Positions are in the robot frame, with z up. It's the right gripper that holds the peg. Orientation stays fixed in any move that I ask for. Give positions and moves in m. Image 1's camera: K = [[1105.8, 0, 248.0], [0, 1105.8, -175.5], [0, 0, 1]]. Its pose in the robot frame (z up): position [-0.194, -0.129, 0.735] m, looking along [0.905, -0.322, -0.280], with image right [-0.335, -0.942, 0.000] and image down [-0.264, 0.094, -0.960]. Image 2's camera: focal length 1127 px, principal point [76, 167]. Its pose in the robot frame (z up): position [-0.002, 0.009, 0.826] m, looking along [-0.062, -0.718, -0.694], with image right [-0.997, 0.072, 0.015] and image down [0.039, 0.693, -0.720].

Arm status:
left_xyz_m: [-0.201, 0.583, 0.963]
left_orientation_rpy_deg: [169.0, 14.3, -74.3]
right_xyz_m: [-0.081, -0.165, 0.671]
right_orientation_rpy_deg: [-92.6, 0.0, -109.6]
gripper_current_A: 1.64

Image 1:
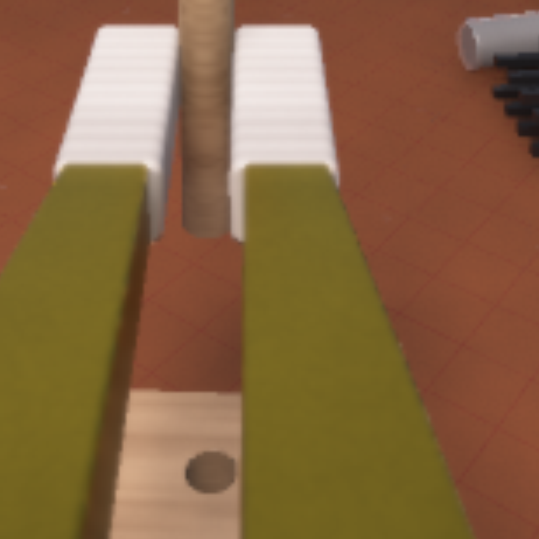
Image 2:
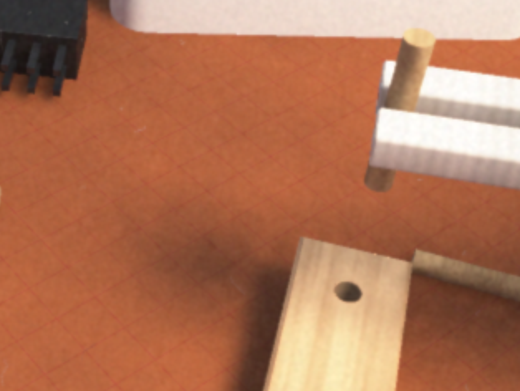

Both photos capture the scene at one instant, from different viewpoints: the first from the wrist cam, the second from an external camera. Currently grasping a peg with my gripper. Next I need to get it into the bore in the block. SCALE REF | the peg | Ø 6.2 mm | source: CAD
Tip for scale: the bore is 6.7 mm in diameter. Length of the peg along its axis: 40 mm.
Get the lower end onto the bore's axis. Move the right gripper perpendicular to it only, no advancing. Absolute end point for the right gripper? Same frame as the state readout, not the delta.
[-0.081, -0.165, 0.671]
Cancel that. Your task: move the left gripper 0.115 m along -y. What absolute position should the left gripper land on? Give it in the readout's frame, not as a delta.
[-0.201, 0.468, 0.963]
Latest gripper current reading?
1.64 A
